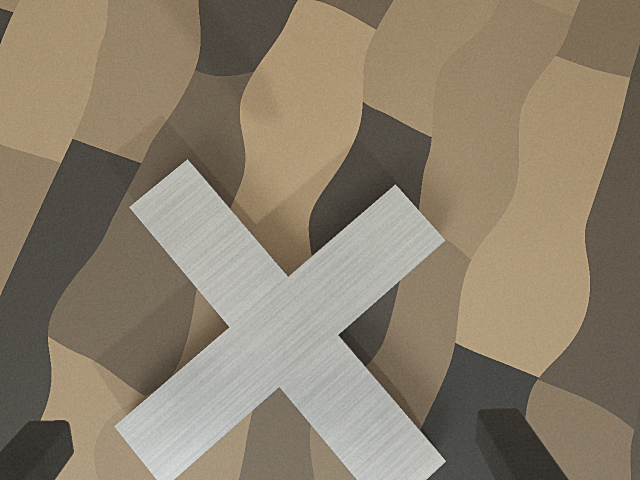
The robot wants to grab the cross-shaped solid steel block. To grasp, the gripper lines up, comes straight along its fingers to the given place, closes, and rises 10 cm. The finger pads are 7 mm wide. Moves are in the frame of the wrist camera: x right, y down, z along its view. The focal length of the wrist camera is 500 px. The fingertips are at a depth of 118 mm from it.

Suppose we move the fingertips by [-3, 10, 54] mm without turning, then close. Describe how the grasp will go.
A finger hits the cross-shaped solid steel block on the way in.

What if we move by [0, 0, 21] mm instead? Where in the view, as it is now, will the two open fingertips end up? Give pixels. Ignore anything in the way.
[110, 407] and [452, 398]

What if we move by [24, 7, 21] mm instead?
[198, 430] and [538, 421]

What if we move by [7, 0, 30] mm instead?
[145, 398] and [466, 390]

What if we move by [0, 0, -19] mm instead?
[23, 476] and [506, 462]
